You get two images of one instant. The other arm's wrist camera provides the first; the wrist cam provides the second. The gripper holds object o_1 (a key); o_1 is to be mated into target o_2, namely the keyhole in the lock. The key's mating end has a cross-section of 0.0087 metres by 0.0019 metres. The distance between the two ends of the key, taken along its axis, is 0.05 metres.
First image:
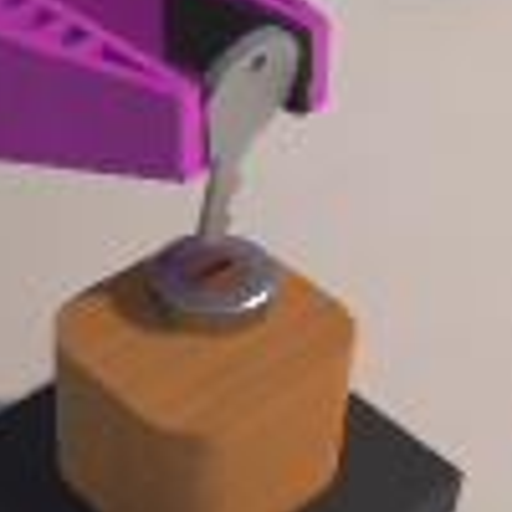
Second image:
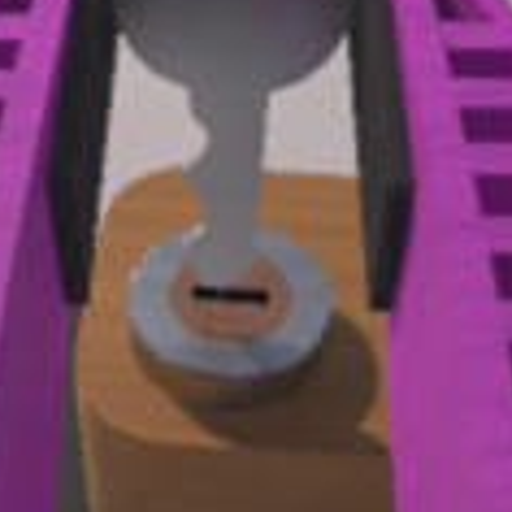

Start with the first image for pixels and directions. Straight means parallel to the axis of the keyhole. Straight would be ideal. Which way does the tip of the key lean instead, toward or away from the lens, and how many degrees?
Away from the lens, 7.9°
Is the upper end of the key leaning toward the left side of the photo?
No
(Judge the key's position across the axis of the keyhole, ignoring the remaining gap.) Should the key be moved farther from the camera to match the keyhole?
No
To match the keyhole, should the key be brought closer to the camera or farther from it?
Closer
